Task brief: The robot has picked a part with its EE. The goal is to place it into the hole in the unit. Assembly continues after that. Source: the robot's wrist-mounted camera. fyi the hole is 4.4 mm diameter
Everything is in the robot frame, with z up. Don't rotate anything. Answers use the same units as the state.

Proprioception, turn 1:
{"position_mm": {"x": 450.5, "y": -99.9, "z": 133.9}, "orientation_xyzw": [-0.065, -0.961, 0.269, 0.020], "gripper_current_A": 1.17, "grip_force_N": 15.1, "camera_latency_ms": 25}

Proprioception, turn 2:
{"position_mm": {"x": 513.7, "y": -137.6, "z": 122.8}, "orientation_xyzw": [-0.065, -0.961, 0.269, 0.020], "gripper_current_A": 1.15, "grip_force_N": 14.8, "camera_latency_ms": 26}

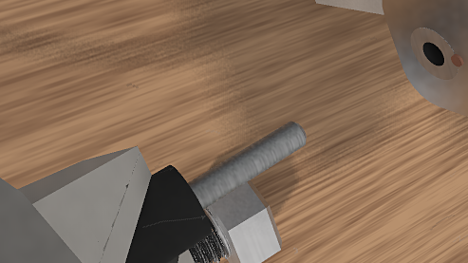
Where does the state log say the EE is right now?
{"x": 513.7, "y": -137.6, "z": 122.8}
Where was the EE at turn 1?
{"x": 450.5, "y": -99.9, "z": 133.9}
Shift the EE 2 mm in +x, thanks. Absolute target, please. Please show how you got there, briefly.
Now at {"x": 513.7, "y": -137.6, "z": 122.8}
Move by {"x": 2.0, "y": 0.0, "z": 0.0}
x: 513.7 + 2.0 = 515.7
y: -137.6 + 0.0 = -137.6
z: 122.8 + 0.0 = 122.8
Answer: {"x": 515.7, "y": -137.6, "z": 122.8}
